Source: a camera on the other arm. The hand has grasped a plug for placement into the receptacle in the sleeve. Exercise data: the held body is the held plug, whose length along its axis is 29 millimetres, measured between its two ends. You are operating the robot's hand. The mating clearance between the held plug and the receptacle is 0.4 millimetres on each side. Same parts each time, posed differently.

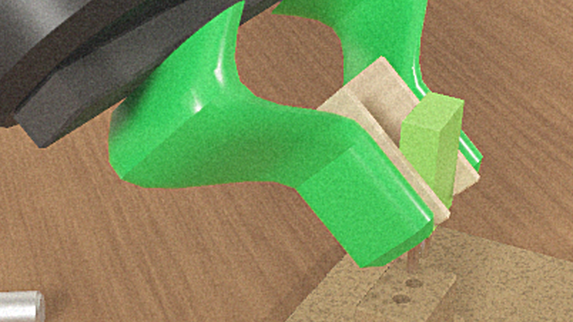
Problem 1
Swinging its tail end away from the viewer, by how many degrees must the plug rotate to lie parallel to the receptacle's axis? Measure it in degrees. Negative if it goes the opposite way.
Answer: +2
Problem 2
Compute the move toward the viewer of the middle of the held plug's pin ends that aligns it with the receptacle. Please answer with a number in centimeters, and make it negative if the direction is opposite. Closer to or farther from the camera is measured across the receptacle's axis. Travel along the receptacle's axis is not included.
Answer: +0.14
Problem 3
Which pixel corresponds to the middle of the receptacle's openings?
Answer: (407, 289)
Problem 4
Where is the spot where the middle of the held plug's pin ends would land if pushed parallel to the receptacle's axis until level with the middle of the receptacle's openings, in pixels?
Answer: (416, 285)

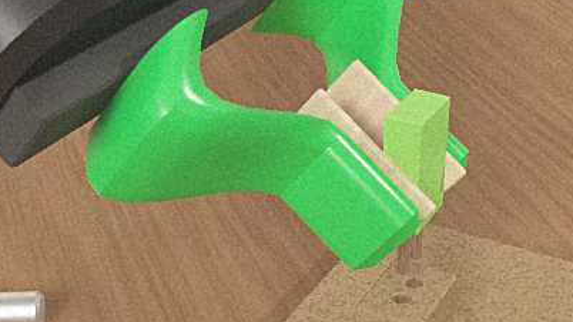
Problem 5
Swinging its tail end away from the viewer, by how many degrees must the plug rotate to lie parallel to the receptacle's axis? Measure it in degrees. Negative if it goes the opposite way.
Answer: 0
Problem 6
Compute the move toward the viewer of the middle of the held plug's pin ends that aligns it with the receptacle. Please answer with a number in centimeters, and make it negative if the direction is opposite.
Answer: 0.00
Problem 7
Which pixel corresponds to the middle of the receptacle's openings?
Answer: (407, 289)
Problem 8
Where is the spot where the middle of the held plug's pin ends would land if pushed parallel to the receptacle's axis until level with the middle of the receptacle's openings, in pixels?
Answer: (407, 289)

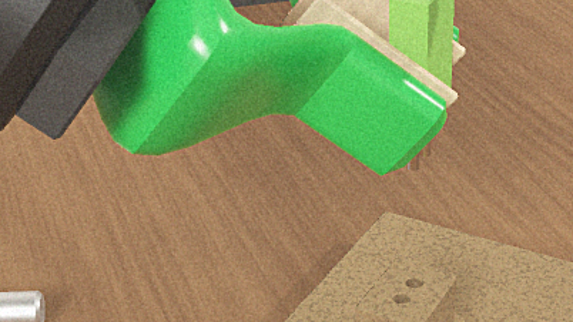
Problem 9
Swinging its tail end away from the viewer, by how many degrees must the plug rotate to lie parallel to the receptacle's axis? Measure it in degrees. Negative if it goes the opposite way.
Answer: 0
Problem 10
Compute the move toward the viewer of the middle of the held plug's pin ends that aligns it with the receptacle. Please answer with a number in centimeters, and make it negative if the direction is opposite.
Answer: +0.29
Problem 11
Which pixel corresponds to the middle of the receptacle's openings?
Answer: (407, 289)
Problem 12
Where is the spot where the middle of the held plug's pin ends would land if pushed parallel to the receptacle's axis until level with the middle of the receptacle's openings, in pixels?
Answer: (412, 279)

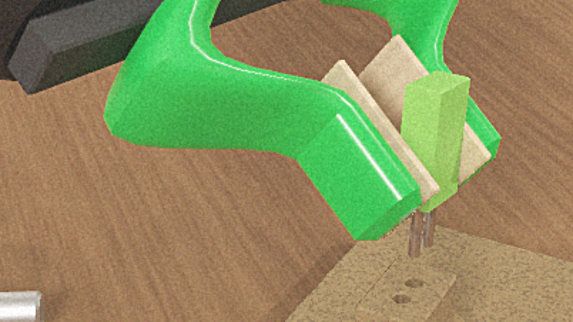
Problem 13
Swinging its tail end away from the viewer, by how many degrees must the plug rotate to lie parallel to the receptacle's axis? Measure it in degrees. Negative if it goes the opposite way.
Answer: -9
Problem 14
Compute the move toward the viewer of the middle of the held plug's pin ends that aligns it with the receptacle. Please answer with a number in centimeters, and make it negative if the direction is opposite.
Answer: +0.06
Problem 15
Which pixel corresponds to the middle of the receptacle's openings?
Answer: (407, 289)
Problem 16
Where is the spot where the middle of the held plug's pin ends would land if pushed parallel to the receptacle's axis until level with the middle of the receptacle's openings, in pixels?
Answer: (418, 288)

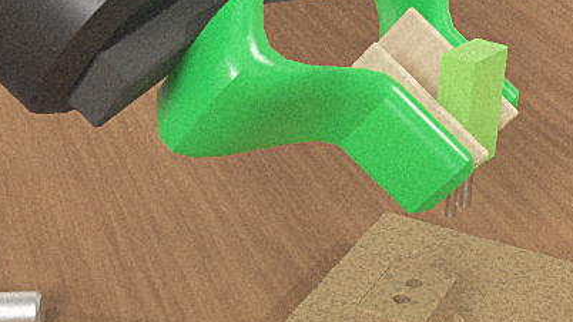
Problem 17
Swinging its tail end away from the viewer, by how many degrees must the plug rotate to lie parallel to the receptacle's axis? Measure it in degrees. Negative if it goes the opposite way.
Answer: -5
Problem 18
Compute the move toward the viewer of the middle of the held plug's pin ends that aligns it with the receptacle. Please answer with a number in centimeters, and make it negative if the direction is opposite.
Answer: +1.09
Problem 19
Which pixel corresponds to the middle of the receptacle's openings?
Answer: (407, 289)
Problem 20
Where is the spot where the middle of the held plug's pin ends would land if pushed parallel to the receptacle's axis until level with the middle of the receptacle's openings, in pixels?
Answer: (453, 256)

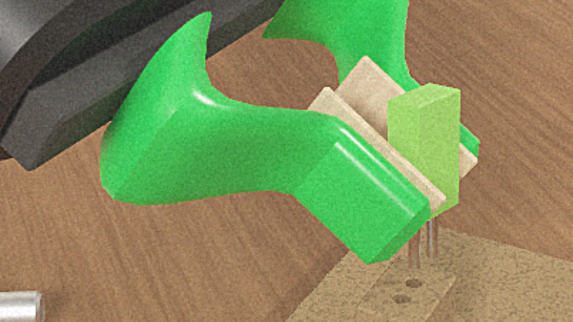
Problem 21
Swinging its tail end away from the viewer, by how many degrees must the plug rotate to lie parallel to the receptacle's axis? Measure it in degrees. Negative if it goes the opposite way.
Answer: -8
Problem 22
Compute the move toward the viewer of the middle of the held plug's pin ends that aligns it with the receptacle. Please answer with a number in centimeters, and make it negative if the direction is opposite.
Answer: +0.08
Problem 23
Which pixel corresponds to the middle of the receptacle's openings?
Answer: (407, 289)
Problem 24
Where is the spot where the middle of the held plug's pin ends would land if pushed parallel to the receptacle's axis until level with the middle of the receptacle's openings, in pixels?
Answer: (421, 287)

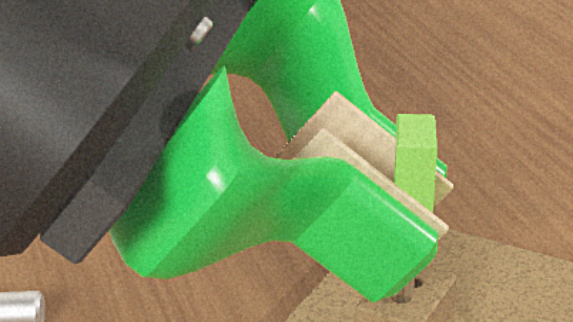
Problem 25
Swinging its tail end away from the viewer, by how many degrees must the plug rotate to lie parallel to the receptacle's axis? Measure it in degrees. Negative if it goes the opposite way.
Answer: -1
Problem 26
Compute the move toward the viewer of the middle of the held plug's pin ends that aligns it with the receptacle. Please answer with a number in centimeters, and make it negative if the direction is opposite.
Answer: +0.03
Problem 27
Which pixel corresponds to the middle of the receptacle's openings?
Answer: (407, 289)
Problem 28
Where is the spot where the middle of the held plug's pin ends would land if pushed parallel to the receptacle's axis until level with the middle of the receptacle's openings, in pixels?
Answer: (407, 288)

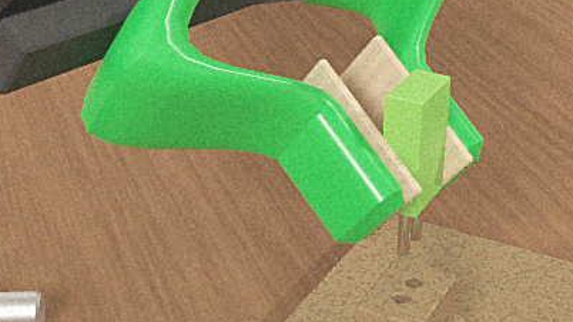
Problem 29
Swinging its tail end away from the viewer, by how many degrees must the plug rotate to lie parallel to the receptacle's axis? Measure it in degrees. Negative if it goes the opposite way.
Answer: 0
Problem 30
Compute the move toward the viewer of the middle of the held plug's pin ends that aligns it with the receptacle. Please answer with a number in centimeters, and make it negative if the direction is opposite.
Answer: +0.03
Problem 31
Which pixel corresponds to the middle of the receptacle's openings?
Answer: (407, 289)
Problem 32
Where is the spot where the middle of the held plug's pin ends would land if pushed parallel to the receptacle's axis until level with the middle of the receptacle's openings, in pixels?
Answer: (407, 288)
